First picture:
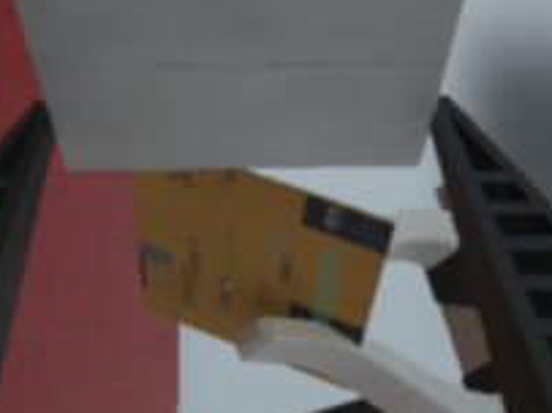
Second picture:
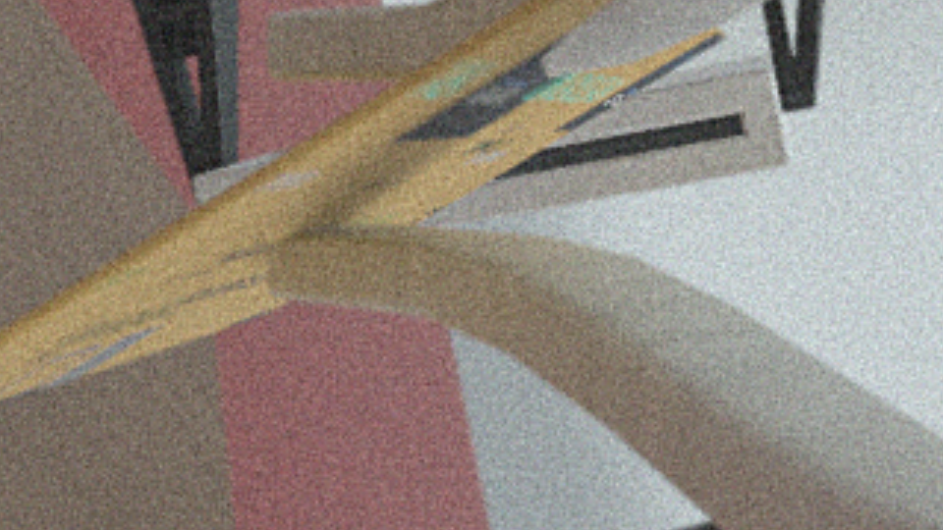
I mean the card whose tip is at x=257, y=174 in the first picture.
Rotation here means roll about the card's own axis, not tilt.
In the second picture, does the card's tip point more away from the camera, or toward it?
away
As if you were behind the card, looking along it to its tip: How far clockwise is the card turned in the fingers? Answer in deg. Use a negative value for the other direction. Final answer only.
-31
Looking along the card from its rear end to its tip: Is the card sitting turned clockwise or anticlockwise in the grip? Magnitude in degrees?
anticlockwise, 31°
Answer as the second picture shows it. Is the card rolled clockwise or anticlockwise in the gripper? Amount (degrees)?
anticlockwise, 31°
